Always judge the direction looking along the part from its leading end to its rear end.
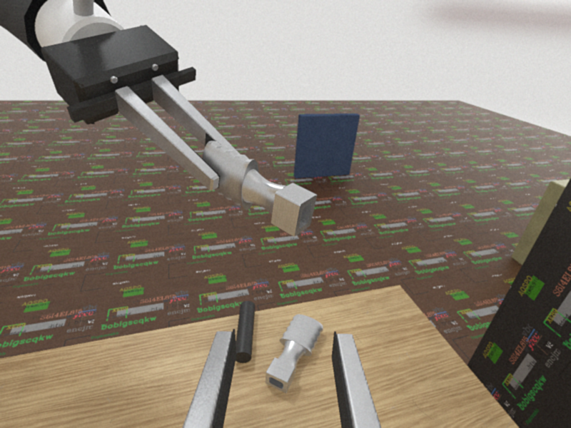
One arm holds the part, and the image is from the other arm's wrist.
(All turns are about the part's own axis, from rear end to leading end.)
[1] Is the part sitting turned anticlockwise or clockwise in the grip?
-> Clockwise
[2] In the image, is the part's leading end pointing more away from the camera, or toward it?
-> Toward
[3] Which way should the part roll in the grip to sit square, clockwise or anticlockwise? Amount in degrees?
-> 12° anticlockwise
